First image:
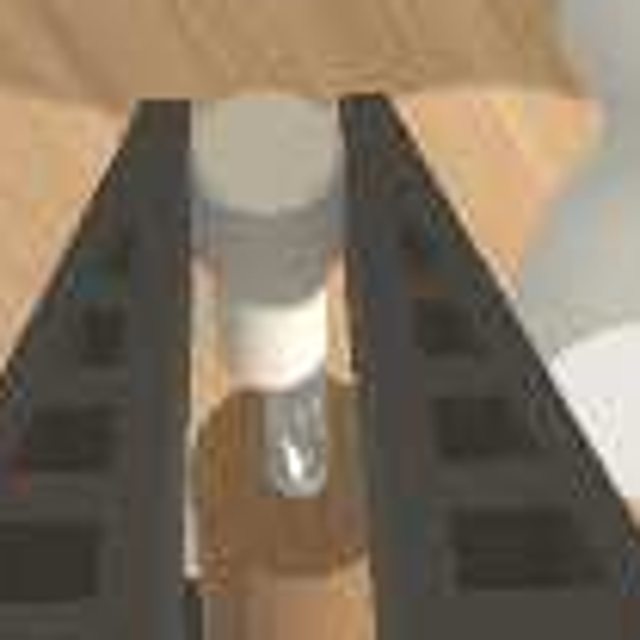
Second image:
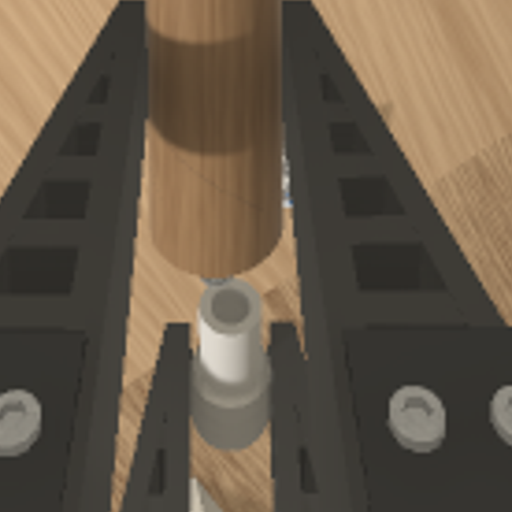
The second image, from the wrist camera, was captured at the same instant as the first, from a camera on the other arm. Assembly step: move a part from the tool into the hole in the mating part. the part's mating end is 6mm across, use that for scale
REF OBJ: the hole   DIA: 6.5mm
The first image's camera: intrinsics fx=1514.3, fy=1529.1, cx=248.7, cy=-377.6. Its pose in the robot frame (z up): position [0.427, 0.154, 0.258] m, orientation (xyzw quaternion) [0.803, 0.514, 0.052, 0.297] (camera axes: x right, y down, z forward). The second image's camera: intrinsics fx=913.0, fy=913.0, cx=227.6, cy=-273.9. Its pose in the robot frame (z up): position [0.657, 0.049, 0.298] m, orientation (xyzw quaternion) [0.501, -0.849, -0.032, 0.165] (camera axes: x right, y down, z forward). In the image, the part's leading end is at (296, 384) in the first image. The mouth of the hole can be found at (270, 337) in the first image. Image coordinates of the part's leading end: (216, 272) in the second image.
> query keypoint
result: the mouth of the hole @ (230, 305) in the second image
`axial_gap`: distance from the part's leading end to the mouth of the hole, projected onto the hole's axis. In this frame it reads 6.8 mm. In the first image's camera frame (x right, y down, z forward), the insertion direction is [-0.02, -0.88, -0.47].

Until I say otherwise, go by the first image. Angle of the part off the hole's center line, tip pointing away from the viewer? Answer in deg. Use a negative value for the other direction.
2
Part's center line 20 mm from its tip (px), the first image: (299, 524)
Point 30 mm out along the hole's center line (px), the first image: (275, 540)
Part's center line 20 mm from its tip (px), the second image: (215, 175)
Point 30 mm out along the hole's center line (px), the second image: (231, 155)
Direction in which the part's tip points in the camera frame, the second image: [0.00, 0.94, 0.34]
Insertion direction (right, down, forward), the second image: [0.00, 0.95, 0.31]
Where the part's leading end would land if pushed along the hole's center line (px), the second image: (216, 304)
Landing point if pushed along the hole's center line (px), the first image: (295, 334)
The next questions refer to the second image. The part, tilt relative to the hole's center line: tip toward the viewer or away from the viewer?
Away
